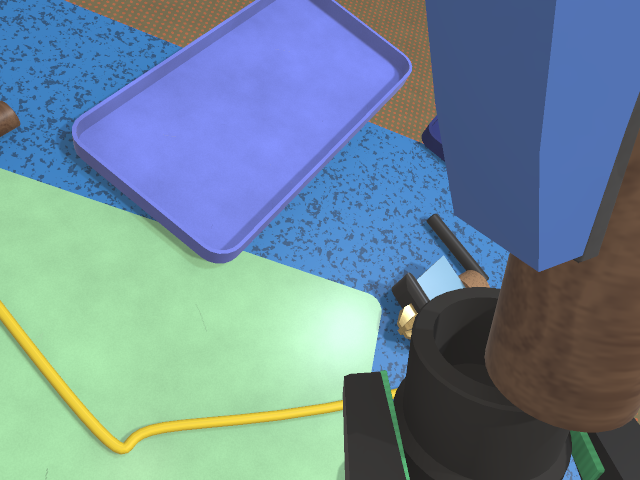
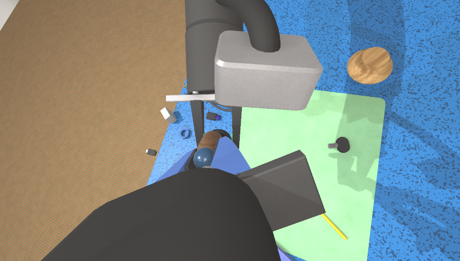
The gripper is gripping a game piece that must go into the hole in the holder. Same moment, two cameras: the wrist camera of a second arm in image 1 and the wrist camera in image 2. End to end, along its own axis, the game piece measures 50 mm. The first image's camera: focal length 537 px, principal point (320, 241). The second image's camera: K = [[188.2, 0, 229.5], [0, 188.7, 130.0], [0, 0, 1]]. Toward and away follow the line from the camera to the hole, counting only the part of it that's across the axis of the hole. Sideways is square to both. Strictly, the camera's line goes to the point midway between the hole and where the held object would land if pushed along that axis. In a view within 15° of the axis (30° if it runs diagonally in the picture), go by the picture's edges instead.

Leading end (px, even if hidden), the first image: (558, 374)
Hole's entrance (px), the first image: (499, 339)
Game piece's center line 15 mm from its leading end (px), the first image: (595, 273)
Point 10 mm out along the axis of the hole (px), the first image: (514, 281)
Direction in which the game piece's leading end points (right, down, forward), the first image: [-0.02, 0.84, 0.54]
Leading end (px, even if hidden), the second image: (212, 140)
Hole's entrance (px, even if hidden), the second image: (217, 148)
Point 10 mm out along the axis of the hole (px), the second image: (216, 152)
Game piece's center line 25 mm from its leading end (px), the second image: (208, 149)
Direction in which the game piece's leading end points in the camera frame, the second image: [0.02, -0.25, 0.97]
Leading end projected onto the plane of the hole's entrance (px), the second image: (212, 139)
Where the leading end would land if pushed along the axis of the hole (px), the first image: (553, 389)
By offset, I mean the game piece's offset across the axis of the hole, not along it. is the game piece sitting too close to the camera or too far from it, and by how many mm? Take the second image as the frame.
too close to the camera, 7.7 mm
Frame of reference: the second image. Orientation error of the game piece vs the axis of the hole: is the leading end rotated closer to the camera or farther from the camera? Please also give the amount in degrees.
1° closer
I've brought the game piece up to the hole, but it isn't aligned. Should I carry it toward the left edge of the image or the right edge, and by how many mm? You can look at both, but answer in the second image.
The right edge, 6.0 mm
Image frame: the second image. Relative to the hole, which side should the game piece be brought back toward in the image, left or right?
Right
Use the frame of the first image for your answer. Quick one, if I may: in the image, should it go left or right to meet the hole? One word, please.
left
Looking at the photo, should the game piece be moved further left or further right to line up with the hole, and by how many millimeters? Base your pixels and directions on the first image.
Further left, 7.9 mm
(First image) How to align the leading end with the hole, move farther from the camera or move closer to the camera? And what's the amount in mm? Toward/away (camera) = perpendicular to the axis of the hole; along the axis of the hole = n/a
5.8 mm farther
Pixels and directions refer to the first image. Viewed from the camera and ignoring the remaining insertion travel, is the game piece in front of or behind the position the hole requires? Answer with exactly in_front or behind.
in_front
